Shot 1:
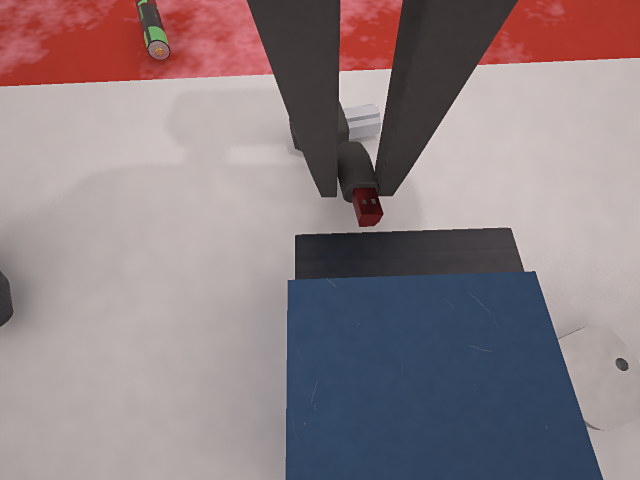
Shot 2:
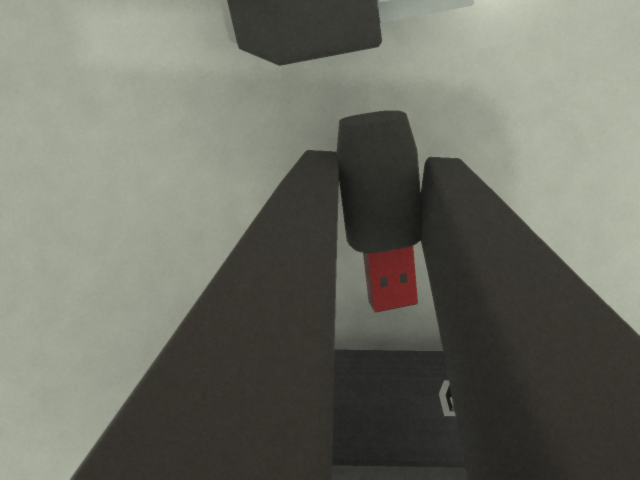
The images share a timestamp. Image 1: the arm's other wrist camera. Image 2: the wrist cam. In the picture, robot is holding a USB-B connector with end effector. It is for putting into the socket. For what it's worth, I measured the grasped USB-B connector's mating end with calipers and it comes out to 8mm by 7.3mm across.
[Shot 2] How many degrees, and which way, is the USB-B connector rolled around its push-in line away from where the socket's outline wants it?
11° counterclockwise.
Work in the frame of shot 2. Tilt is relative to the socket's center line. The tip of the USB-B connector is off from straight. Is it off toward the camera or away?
toward
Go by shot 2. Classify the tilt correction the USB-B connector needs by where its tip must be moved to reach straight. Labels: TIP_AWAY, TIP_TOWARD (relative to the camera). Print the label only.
TIP_AWAY
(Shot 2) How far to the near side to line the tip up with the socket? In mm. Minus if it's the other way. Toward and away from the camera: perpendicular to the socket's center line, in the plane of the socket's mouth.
4.0
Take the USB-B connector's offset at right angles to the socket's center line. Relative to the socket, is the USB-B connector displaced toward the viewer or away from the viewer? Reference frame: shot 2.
Away from the viewer
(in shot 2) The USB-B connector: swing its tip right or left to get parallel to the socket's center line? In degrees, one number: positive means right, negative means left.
-9
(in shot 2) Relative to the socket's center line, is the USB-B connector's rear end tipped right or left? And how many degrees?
left, 9°
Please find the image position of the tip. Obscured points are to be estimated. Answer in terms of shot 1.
(369, 221)
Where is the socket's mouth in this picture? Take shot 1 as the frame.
(425, 254)
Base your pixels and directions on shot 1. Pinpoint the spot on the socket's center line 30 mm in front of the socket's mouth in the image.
(410, 174)
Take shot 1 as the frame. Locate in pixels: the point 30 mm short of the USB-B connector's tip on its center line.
(351, 157)
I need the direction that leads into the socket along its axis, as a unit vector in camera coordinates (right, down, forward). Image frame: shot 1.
[0.04, 0.90, -0.44]
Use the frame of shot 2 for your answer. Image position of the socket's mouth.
(468, 398)
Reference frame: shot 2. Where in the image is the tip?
(390, 300)
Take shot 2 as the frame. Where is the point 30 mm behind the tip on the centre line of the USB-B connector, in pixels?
(374, 138)
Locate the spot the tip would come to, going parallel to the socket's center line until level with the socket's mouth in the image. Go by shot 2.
(385, 373)
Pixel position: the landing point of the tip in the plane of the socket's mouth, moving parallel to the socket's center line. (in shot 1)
(374, 264)
